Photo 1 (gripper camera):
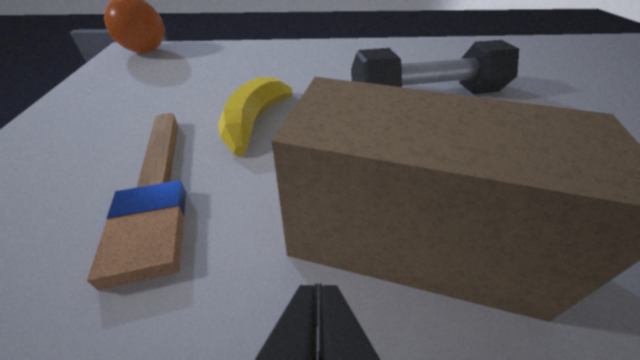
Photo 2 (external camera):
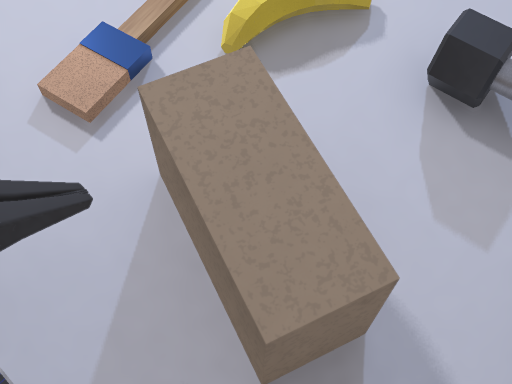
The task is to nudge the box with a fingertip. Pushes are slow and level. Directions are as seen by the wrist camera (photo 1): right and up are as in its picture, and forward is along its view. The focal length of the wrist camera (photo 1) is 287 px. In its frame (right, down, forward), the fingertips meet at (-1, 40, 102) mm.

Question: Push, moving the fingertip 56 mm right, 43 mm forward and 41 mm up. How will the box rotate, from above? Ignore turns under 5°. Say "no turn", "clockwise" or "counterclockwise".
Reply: no turn

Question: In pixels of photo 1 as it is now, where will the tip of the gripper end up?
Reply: (429, 179)

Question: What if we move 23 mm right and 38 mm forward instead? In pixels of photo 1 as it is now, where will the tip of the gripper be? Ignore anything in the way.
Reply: (366, 262)

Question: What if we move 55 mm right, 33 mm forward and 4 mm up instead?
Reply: (435, 256)

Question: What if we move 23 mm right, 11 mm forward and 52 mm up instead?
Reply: (376, 148)

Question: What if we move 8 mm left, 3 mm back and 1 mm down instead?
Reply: (296, 299)
